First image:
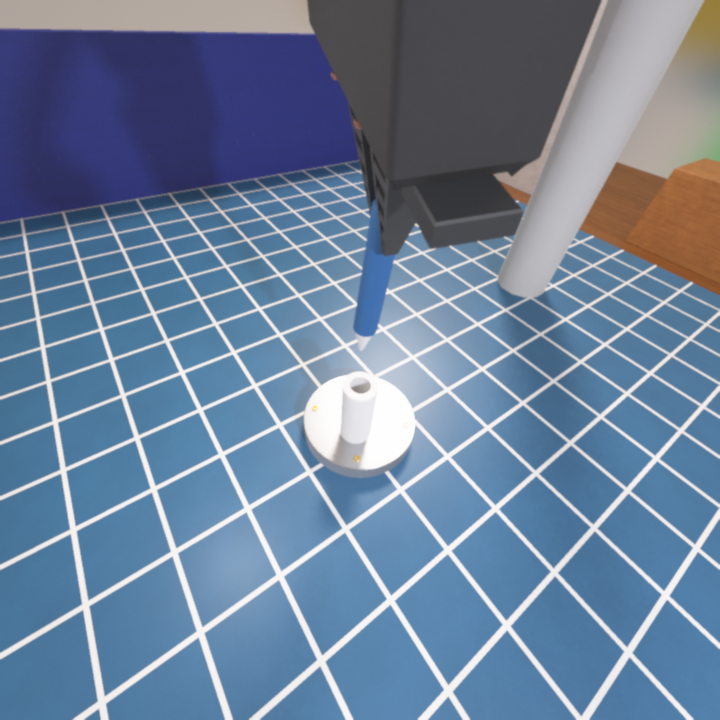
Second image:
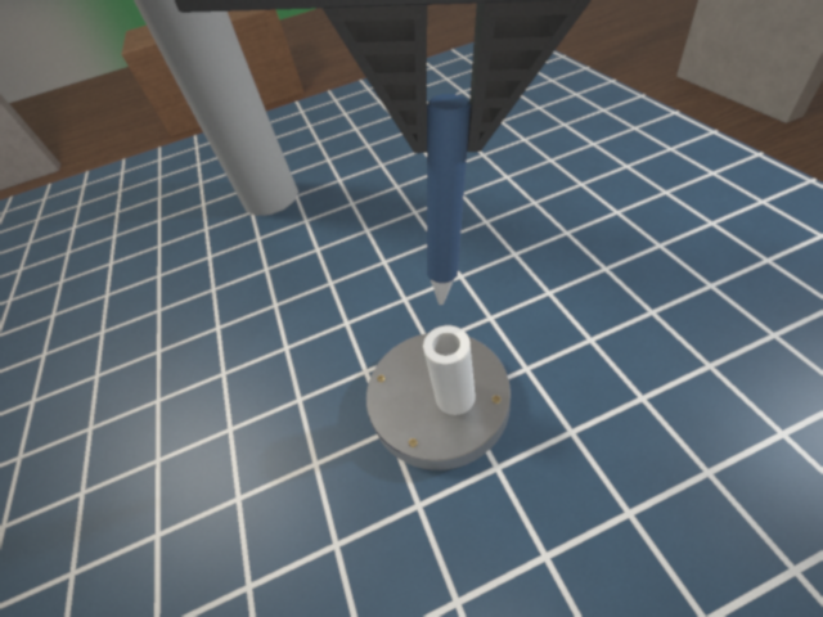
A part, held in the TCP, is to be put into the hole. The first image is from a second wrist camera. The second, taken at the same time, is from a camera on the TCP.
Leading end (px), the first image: (360,349)
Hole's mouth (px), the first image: (360,385)
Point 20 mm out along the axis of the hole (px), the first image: (362,364)
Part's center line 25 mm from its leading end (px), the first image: (366,320)
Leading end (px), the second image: (441,303)
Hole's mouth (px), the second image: (446,343)
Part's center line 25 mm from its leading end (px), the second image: (442,261)
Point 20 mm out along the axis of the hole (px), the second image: (442,319)
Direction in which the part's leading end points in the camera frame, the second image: [0.03, 0.66, 0.75]
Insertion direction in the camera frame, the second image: [0.16, 0.64, 0.75]
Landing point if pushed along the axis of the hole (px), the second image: (448,347)
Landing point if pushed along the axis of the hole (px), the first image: (357,386)
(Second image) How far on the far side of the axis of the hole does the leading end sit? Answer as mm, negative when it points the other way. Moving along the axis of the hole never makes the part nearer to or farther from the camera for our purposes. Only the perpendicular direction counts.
-2.7
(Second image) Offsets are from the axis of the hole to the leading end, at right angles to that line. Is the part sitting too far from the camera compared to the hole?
No
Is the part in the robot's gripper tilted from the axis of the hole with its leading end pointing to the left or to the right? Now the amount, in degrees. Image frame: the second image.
Left, 8°
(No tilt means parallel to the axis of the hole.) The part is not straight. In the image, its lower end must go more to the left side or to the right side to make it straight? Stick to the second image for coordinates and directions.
right
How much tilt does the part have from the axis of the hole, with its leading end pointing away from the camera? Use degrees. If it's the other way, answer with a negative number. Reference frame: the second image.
0
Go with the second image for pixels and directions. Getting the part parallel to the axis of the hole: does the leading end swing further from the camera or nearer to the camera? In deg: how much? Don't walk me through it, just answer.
0°
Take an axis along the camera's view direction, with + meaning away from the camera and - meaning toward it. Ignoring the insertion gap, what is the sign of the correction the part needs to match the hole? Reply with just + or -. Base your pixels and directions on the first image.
+
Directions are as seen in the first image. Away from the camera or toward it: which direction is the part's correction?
Away from the camera.
